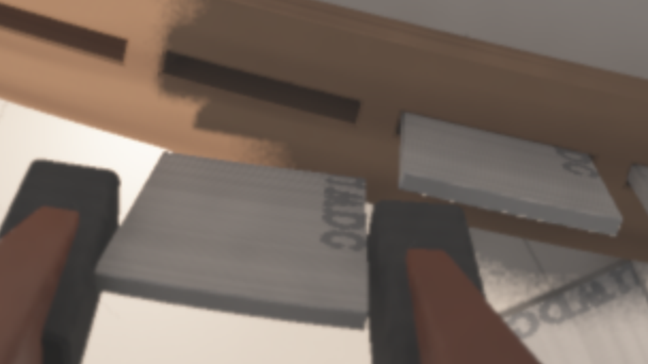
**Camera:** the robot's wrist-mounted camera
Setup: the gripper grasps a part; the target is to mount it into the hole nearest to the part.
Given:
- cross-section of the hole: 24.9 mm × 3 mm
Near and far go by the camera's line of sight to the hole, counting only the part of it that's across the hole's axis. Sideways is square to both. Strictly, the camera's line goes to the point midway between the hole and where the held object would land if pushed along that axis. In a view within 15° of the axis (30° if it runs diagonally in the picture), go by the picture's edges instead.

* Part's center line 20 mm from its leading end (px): [243, 245]
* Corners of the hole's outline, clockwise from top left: [165, 51], [361, 102], [355, 125], [161, 73]
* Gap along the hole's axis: 7 mm
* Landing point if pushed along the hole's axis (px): [271, 153]
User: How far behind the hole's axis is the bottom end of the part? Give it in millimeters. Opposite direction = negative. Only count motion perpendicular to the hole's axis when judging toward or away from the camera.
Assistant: 7
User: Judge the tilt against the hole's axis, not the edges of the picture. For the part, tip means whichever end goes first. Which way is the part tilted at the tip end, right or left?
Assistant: Left
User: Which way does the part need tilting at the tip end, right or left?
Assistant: Right
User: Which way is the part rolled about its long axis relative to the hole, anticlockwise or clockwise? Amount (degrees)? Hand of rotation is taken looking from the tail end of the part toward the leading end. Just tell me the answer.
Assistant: 6° anticlockwise
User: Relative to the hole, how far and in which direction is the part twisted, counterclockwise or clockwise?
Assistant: It's twisted 6° counterclockwise.
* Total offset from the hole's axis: 9 mm
